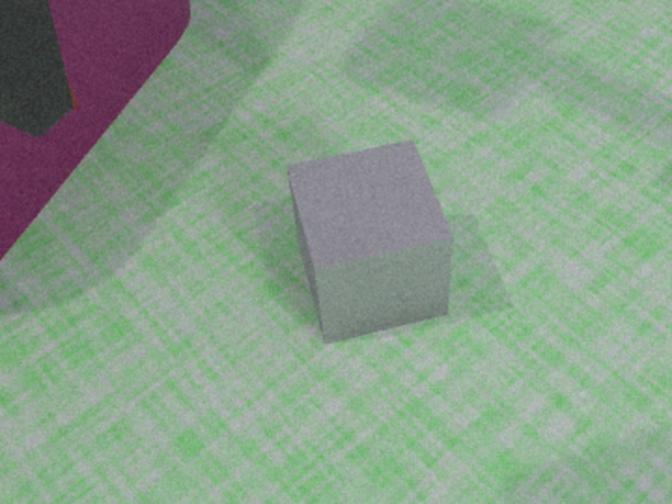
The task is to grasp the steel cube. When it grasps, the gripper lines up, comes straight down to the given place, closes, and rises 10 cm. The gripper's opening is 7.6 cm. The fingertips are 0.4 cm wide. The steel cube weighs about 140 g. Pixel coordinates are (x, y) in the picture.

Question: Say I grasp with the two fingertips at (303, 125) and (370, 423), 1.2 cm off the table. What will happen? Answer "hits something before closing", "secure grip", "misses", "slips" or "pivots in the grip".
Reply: secure grip
